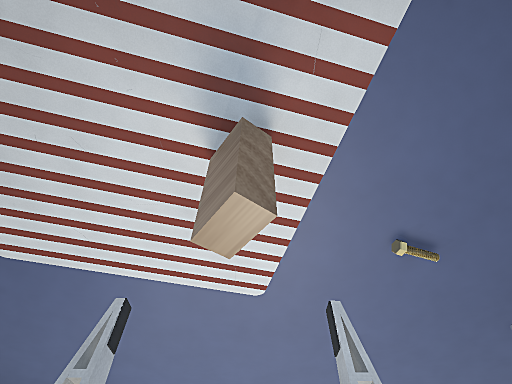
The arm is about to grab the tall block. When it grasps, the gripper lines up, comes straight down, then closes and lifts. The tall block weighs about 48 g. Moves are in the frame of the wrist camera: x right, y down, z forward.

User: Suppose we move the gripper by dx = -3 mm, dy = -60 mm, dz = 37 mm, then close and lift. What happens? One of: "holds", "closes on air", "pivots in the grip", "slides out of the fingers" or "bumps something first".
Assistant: slides out of the fingers

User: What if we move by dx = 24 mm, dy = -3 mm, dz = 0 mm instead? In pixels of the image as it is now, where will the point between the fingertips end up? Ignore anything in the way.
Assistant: [290, 297]

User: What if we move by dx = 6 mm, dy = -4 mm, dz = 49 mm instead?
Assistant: [247, 264]

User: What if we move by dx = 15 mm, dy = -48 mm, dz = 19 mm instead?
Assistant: [264, 183]
